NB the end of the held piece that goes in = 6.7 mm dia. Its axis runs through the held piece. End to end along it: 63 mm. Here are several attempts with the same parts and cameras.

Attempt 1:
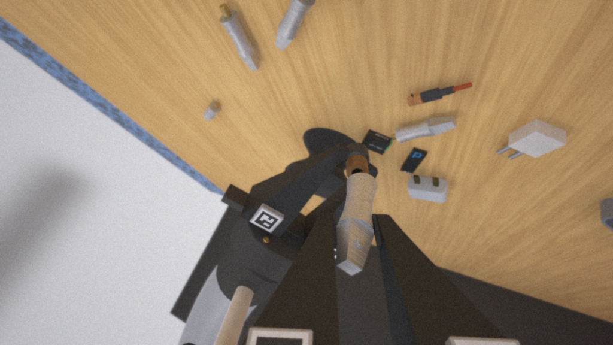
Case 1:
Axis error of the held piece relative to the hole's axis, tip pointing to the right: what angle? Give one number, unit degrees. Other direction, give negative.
8.5
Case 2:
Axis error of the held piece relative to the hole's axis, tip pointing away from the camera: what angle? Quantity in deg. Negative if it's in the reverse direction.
2.4
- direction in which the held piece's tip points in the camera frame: [0.26, -0.57, 0.78]

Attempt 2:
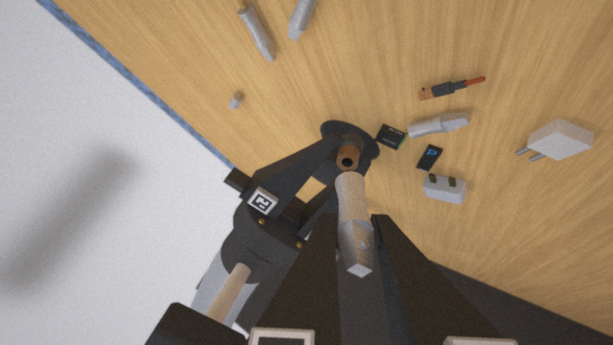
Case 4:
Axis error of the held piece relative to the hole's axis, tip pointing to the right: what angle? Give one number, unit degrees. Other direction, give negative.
-10.4
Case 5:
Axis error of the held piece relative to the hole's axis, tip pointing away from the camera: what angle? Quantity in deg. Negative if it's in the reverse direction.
1.6
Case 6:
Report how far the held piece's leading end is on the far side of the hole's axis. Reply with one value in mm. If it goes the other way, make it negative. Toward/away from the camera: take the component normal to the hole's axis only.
2.3
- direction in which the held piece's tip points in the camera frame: [0.06, -0.60, 0.79]

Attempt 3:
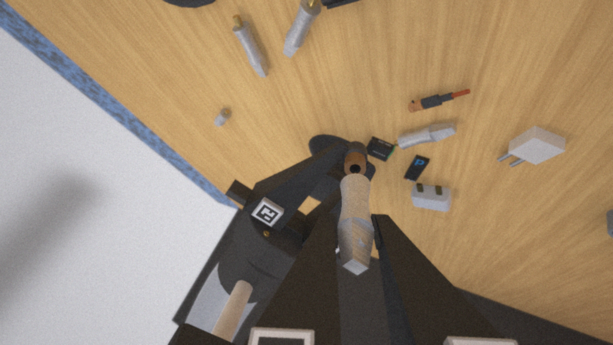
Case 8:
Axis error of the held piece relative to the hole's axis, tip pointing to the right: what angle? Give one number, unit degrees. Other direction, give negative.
0.3
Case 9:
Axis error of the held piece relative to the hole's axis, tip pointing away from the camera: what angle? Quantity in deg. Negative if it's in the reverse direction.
0.1
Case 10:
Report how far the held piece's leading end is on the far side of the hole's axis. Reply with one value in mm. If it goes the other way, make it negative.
-0.1
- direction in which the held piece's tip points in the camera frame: [0.16, -0.55, 0.82]

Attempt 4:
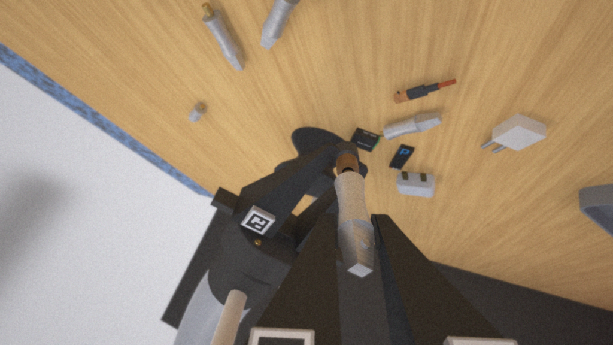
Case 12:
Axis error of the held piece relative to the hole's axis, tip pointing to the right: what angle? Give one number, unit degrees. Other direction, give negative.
0.0
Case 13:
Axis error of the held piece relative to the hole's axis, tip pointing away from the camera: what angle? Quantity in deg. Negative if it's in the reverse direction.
0.0
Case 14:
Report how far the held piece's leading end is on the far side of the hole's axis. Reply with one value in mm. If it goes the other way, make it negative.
0.0
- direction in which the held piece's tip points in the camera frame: [0.05, -0.60, 0.80]

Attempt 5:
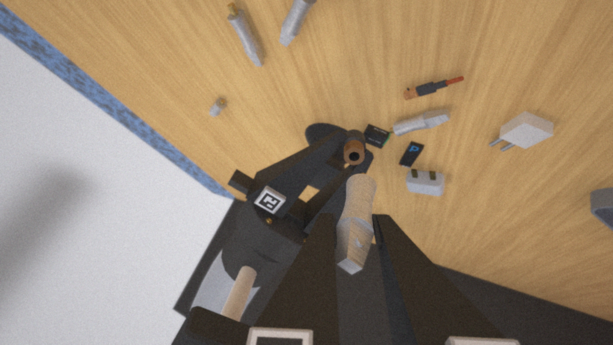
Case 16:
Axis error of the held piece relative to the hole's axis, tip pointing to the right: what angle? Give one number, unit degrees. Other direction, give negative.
7.5
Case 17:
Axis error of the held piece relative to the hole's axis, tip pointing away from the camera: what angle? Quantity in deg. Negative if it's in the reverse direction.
3.2
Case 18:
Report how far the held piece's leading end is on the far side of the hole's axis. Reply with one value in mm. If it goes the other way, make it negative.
2.9
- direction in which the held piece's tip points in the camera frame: [0.26, -0.54, 0.80]
